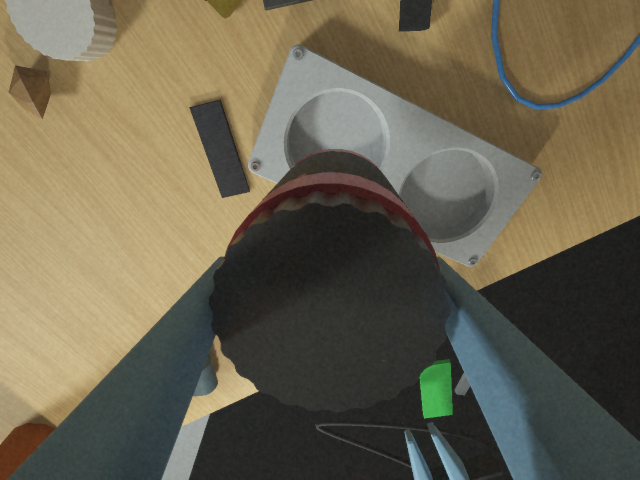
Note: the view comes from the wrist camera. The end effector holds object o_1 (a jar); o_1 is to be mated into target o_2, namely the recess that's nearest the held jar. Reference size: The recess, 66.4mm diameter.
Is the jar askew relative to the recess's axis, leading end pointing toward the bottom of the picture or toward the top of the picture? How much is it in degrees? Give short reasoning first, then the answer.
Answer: Leading end at (334, 207)
50 mm back along its center line: (332, 238)
If it were straight, that would be at (339, 249)
The difference has a component of 11.0 px toward the top of the picture
At about 2.22 px/mm, that's 11.0 / 2.22 = 5.0 mm
Its rear end leans asin(5.0 / 50) = 6° that way, so its leading end points toward the bottom of the picture
Answer: down, 6 degrees
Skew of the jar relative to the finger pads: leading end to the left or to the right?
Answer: right
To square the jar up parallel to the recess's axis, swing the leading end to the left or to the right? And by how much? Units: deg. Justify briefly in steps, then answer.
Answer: Leading end at (334, 207)
50 mm back along its center line: (332, 238)
If it were straight, that would be at (339, 249)
The difference has a component of 6.9 px to the left
At about 2.47 px/mm, that's 6.9 / 2.47 = 2.8 mm
Its rear end leans asin(2.8 / 50) = 3° that way, so its leading end points to the right
Answer: left, 3 degrees
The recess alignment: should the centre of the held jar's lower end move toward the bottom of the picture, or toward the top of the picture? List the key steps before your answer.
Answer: Leading end at (334, 207), recess at (336, 145)
Gap along the axis ≈ 58.4 mm
Pushed straight in, it lands at (331, 177)
Its miss has a component of 31.8 px toward the bottom of the picture
Scale that way ≈ 1.48 px/mm
Offset = 31.8 / 1.48 = 21.5 mm
Answer: up
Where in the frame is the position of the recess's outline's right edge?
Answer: (386, 145)
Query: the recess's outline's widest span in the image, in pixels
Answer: 103 px
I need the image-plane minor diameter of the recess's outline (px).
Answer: 99 px
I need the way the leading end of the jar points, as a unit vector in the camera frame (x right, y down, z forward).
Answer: [0.06, -0.34, 0.94]
